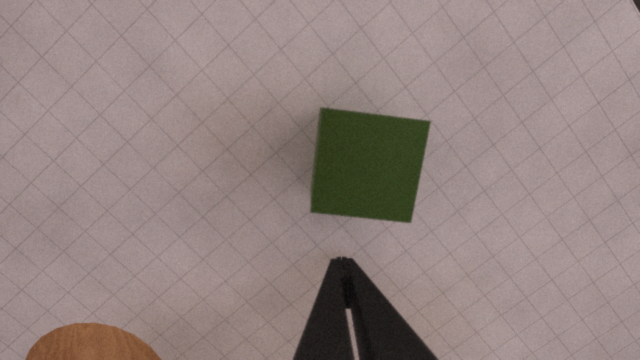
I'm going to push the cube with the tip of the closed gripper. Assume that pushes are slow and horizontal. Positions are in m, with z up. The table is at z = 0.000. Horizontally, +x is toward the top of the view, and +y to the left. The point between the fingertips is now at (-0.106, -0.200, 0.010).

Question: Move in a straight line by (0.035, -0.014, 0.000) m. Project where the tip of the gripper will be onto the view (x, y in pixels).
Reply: (380, 184)

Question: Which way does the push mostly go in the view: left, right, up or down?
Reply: up

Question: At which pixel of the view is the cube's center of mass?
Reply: (360, 159)

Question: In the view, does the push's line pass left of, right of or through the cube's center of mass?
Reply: Right of it

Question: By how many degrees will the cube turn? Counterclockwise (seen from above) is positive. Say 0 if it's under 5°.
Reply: 15

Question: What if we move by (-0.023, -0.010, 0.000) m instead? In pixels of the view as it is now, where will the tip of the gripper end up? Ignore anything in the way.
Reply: (364, 323)

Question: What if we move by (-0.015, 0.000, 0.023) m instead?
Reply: (347, 348)
